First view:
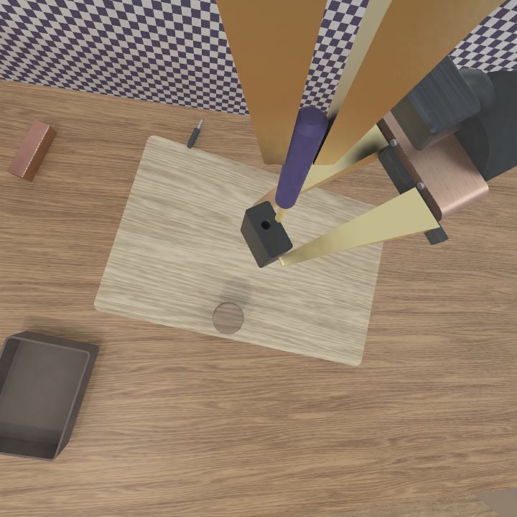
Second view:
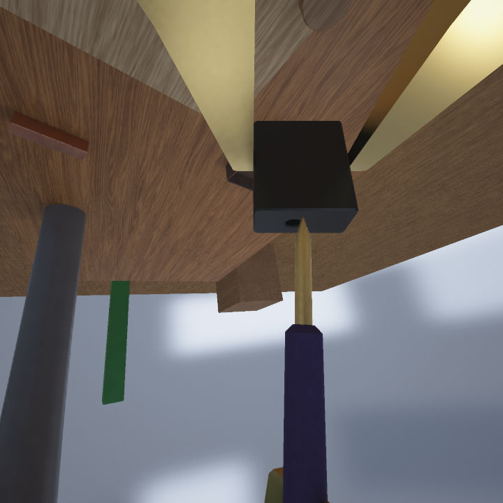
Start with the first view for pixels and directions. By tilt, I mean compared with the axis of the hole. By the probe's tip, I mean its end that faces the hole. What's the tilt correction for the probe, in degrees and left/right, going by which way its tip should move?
7° left
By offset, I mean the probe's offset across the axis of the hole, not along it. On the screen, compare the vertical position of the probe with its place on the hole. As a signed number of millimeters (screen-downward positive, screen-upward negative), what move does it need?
+1 mm
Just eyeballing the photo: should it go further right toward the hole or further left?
It should go further left.
